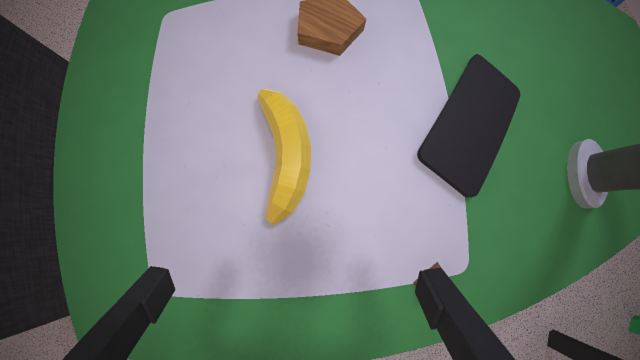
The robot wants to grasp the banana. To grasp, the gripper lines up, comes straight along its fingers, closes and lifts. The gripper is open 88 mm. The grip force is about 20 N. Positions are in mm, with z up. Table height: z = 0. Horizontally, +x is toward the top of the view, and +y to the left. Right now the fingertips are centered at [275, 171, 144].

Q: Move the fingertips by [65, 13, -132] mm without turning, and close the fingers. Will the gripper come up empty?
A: No.

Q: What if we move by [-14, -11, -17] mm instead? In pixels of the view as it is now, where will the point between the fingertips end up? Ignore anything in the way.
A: [321, 309]

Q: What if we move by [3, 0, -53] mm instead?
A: [299, 254]

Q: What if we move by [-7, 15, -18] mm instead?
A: [258, 290]

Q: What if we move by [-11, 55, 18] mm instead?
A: [125, 314]

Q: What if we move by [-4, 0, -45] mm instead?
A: [298, 269]

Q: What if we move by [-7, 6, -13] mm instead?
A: [277, 295]

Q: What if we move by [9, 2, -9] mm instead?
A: [285, 256]
